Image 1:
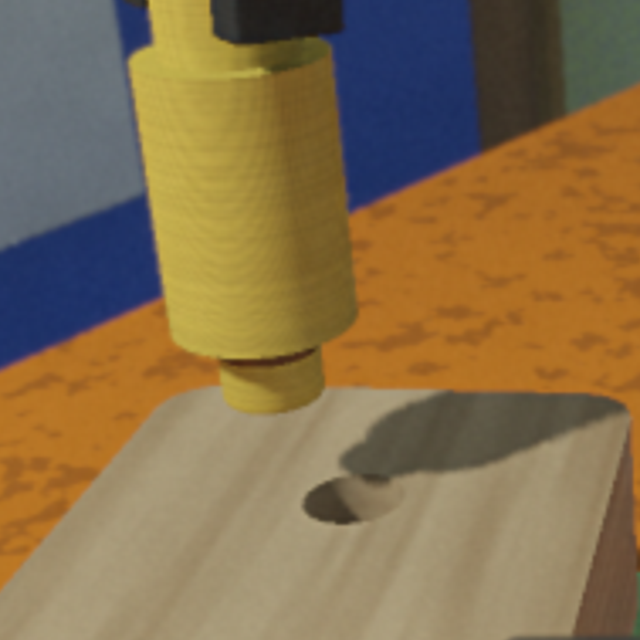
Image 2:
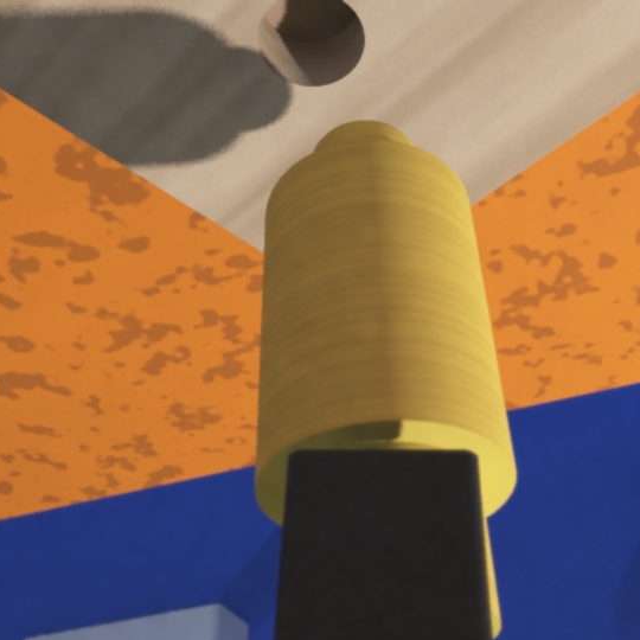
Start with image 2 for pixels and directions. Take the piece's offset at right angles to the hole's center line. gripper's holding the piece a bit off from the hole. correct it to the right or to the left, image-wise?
to the left
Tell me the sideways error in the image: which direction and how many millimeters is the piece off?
Right, 6.3 mm
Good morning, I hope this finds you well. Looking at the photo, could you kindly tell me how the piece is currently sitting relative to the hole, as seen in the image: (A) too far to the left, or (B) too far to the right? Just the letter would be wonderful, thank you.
B
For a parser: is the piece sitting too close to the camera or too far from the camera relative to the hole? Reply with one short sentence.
It is too far from the camera.
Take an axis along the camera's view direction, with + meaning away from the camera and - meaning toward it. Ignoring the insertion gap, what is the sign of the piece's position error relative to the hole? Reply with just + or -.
+
